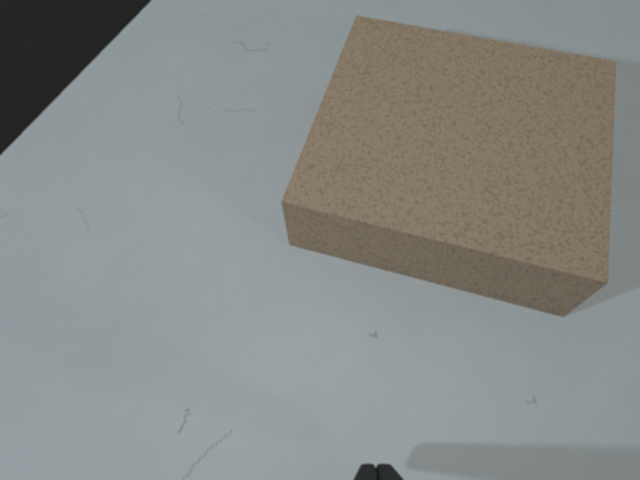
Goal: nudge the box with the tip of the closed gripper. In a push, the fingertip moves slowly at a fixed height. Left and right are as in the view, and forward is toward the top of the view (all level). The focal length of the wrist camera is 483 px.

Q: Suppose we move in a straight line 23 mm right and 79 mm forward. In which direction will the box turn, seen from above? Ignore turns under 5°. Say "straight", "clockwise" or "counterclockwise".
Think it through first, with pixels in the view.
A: The push goes from [375, 472] to [434, 204].
In the view, it goes mostly up.
The center of mass is at [451, 154]. Projected to the push's height, it's at [448, 162].
The push's line passes through the center of mass.
Pushing up, through the center of mass, slides it with almost no turn.
Answer: straight
